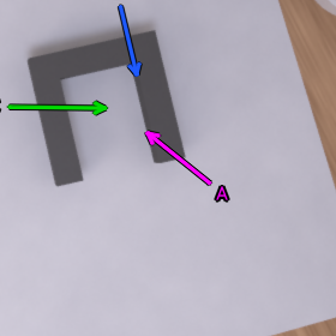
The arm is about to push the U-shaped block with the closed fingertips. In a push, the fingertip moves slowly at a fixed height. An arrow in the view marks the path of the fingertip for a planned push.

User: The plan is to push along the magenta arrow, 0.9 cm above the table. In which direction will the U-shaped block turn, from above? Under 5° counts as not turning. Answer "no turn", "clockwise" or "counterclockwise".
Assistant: no turn
